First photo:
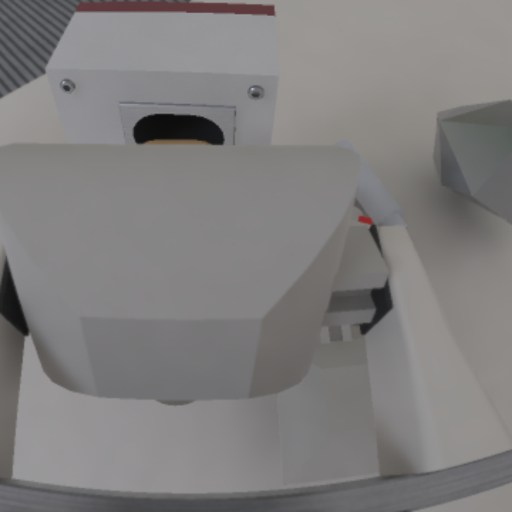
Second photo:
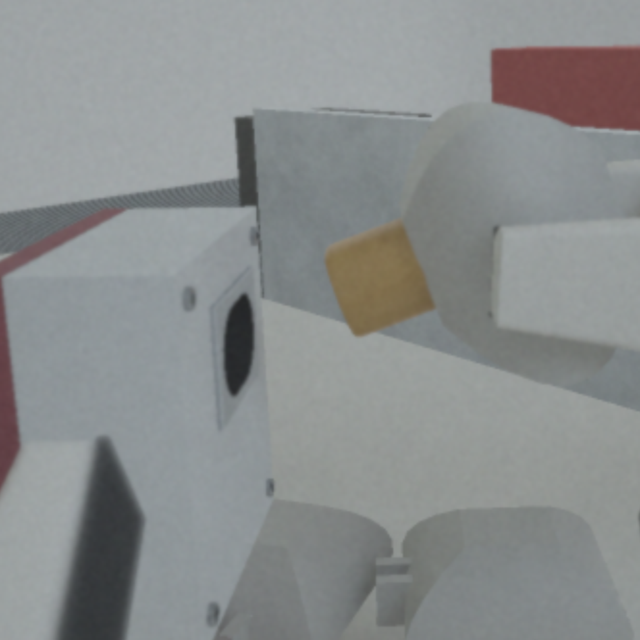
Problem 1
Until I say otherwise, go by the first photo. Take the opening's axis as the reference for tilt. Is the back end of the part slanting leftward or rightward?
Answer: It slants rightward.
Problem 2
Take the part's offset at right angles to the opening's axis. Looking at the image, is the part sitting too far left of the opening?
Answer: No
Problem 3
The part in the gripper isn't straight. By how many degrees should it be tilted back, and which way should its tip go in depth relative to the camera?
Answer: 20°, tip toward the camera
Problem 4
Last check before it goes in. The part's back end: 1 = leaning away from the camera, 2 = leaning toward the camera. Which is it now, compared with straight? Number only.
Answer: 2
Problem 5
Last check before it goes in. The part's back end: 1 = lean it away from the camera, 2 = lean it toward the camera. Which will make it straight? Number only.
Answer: 1
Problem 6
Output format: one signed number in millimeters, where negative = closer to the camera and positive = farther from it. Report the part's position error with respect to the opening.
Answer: -10.2
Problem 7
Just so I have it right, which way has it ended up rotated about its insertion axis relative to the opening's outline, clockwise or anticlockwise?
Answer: Clockwise
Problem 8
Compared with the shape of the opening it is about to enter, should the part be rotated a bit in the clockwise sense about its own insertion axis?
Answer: No
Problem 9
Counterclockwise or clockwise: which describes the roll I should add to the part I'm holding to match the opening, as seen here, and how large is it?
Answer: Counterclockwise, 2°.
